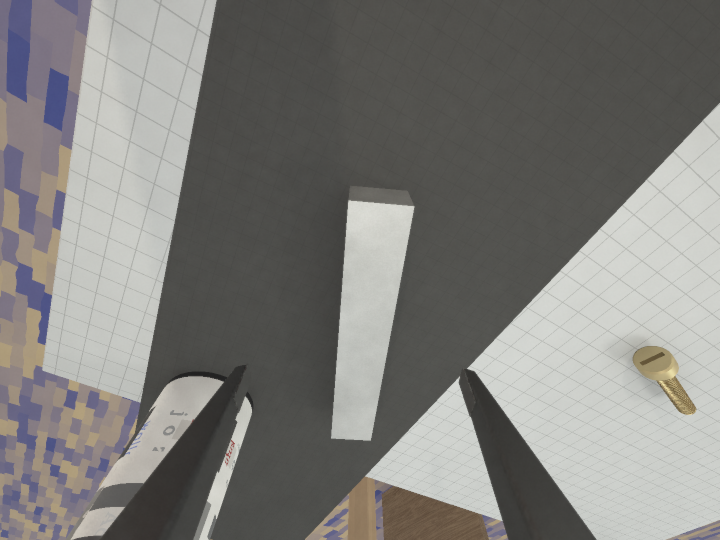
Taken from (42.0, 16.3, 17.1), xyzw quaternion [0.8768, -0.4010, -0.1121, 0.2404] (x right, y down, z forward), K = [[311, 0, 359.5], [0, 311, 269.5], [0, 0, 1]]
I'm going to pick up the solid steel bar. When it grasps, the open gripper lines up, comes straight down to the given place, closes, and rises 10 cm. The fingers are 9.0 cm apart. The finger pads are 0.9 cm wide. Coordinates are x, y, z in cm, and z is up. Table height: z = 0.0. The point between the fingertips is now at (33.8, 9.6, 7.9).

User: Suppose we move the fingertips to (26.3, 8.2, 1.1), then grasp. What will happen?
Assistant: A finger hits the solid steel bar on the way in.
